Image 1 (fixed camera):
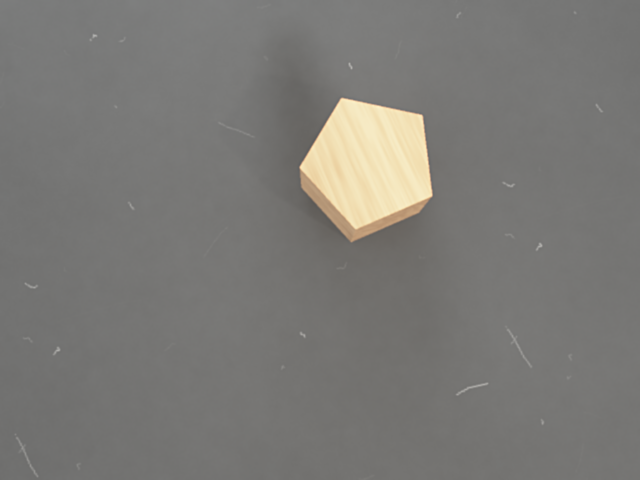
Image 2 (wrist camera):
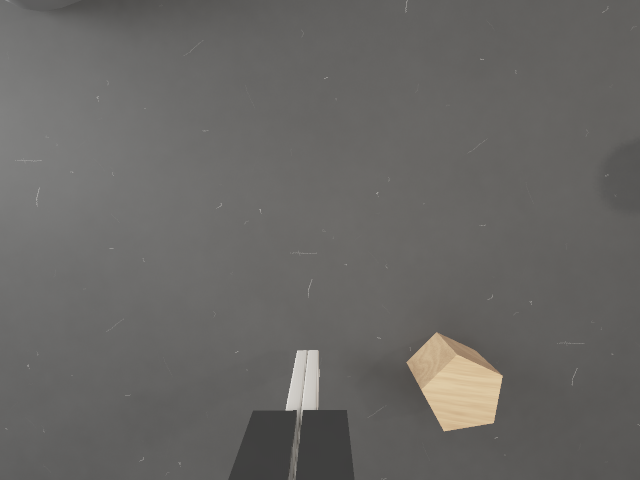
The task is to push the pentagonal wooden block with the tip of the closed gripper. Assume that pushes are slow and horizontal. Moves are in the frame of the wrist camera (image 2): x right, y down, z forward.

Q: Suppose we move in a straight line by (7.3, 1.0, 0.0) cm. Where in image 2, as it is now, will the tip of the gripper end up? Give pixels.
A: (444, 380)

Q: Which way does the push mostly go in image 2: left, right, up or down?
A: right

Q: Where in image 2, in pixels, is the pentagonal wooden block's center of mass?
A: (452, 379)

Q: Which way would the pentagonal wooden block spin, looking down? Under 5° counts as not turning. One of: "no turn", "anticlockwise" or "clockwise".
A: no turn
